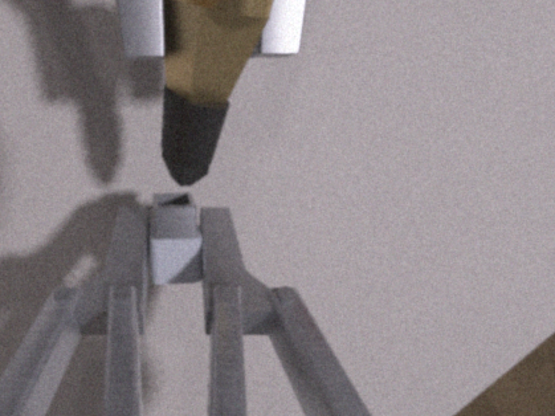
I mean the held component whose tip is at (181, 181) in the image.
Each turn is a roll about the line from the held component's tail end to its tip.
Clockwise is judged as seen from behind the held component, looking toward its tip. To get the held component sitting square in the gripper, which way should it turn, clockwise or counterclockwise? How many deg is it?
Clockwise, 23°
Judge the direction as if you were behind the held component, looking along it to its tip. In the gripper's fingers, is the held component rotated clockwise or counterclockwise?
Counterclockwise
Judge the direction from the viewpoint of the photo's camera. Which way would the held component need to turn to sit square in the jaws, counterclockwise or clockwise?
Clockwise
